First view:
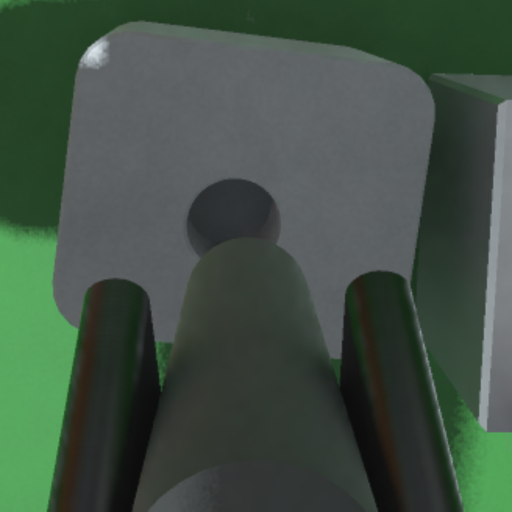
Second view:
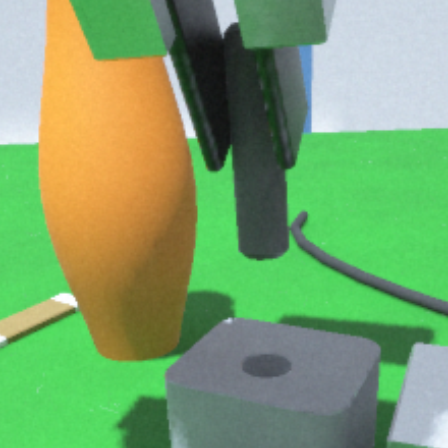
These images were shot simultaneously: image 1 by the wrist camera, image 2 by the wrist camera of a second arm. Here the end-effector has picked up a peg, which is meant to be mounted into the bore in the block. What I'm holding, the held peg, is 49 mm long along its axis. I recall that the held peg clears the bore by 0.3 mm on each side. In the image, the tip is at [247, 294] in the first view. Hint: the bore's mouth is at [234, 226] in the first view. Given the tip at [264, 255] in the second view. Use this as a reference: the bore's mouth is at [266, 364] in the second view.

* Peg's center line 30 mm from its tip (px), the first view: [251, 425]
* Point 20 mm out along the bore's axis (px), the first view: [245, 278]
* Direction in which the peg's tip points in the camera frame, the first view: [0.01, 0.01, 1.00]
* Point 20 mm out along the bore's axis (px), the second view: [265, 290]
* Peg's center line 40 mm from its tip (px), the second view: [253, 70]
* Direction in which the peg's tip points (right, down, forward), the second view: [0.06, 0.93, 0.35]
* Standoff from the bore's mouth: 28.1 mm
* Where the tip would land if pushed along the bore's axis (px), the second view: [266, 361]
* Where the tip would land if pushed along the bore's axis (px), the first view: [230, 216]
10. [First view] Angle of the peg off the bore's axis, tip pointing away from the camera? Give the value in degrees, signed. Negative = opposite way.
6
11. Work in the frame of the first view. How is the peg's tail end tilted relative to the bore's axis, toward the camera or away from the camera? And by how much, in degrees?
Toward, 6 degrees
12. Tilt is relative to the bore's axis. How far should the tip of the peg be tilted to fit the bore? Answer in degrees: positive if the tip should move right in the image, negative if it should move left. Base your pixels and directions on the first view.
-3°
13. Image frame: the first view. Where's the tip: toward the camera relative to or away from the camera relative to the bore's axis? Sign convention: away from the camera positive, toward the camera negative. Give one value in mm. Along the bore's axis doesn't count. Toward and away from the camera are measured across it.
-1.4
